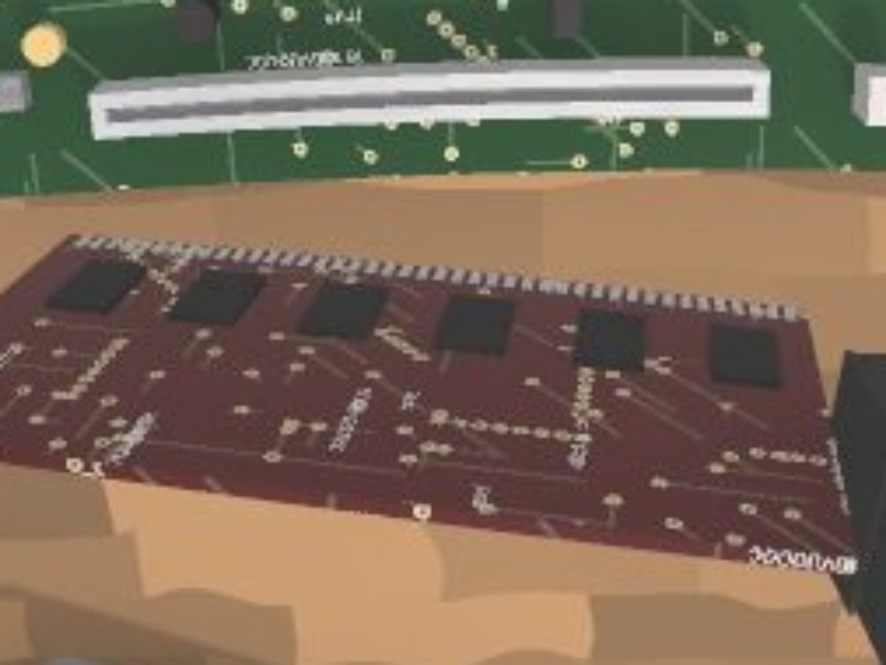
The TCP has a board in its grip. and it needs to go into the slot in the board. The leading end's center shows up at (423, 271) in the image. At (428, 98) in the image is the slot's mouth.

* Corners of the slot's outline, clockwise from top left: (116, 108), (742, 86), (741, 101), (118, 122)
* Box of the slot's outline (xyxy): [116, 86, 742, 122]
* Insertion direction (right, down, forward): [0.06, -0.51, 0.86]
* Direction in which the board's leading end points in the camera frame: [0.22, -0.47, 0.86]
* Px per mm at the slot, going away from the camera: 7.1
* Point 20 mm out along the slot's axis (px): (426, 142)
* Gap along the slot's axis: 32 mm
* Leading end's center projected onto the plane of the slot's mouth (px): (426, 180)
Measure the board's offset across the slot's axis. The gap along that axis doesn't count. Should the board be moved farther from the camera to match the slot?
No
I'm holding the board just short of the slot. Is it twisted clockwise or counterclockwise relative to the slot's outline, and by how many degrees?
Clockwise, 4 degrees.
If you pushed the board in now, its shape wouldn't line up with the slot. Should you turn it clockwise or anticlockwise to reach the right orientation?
Turn it anticlockwise.
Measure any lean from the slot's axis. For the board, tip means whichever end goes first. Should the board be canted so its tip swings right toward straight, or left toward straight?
Left
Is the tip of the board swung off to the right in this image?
Yes.
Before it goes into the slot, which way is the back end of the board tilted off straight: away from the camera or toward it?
The back end is tilted 2° toward the camera.
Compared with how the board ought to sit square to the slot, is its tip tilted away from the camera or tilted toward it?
Away from the camera
